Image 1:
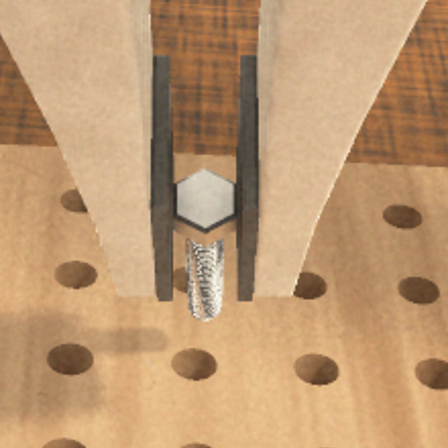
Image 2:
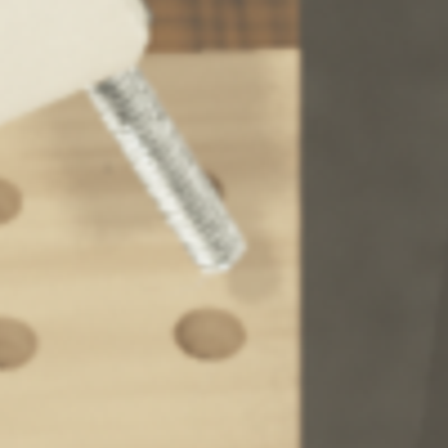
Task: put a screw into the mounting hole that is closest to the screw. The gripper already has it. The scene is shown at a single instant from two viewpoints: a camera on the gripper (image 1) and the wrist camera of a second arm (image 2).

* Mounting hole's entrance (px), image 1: [194, 364]
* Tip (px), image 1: [205, 306]
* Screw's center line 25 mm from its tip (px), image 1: [205, 213]
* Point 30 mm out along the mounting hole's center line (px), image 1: [216, 157]
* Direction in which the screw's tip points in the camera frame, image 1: [0.00, 0.39, 0.92]
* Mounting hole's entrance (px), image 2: [209, 334]
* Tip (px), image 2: [220, 254]
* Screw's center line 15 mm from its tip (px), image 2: [133, 112]
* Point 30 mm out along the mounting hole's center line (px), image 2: [237, 34]
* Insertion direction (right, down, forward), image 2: [-0.01, 0.55, 0.84]
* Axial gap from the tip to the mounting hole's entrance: 9.1 mm
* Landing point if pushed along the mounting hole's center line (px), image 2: [212, 339]
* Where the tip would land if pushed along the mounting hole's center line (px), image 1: [198, 363]

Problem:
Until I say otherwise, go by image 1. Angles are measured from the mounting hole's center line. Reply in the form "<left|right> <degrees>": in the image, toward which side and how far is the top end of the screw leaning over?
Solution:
left 2

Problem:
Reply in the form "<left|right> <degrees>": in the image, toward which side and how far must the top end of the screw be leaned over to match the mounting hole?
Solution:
right 2

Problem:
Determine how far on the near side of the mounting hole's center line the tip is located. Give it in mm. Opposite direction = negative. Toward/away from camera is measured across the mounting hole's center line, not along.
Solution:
-0.2

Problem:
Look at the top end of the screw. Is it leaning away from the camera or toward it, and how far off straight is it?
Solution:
Toward the camera, 28 degrees

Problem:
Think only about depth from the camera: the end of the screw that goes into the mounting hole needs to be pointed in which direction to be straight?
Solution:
Toward the camera
